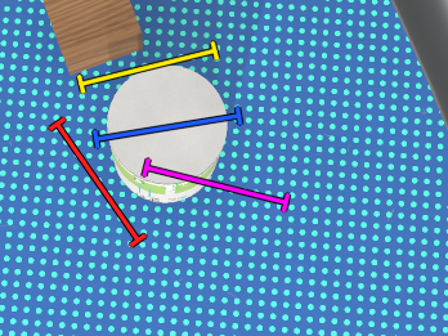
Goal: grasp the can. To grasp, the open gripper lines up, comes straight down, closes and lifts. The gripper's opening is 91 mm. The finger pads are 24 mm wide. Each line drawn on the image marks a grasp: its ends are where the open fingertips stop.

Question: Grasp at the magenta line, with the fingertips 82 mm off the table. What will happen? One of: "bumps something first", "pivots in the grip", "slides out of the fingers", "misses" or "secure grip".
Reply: bumps something first
